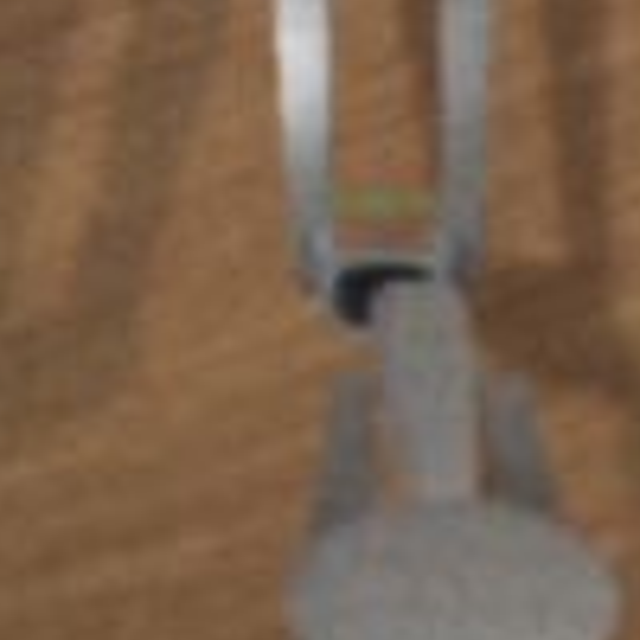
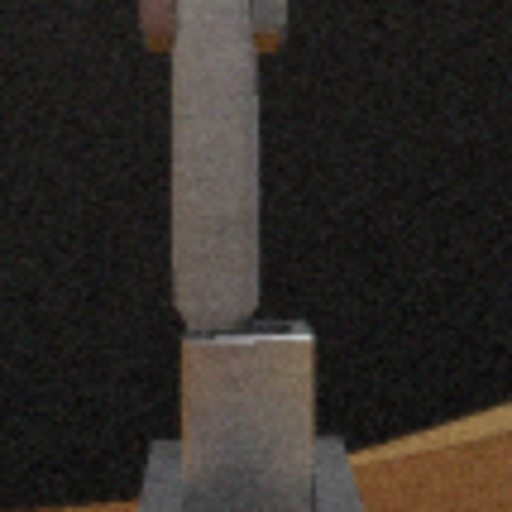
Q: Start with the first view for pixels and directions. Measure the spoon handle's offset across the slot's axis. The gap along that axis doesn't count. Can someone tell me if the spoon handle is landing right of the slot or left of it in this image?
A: It's landing right of it.
